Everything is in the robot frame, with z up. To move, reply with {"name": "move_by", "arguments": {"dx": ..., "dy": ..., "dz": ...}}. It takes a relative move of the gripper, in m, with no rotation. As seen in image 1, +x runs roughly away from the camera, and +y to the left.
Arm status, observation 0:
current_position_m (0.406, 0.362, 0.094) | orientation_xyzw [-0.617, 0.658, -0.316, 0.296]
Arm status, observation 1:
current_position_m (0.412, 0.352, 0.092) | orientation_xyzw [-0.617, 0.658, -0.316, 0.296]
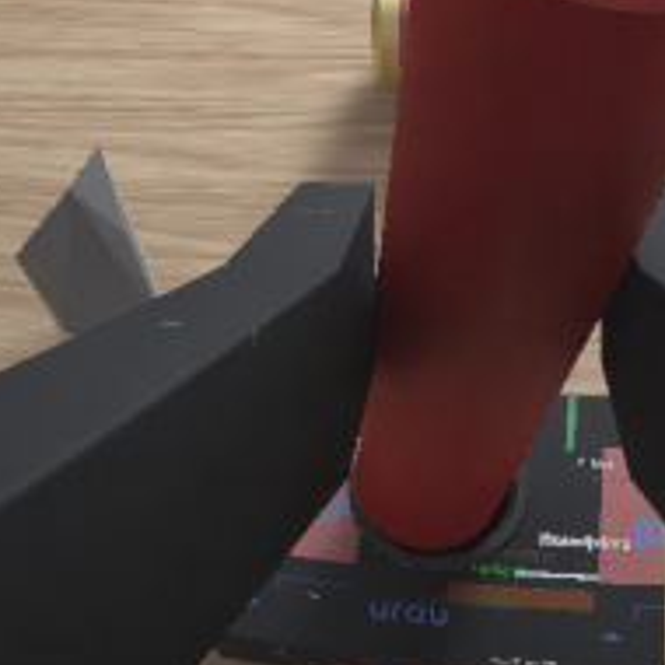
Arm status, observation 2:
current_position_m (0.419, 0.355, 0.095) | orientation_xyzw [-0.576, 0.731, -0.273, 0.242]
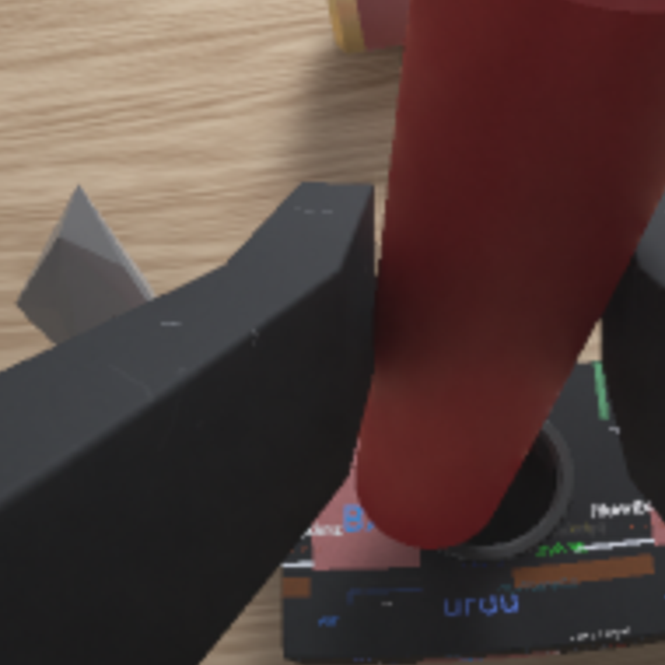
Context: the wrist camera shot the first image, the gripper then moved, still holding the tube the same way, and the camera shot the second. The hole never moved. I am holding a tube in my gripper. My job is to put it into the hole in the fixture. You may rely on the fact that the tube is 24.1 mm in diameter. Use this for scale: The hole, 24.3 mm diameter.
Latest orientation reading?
[-0.576, 0.731, -0.273, 0.242]
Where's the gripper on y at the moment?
0.355 m
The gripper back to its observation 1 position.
{"name": "move_by", "arguments": {"dx": -0.007, "dy": -0.003, "dz": -0.003}}
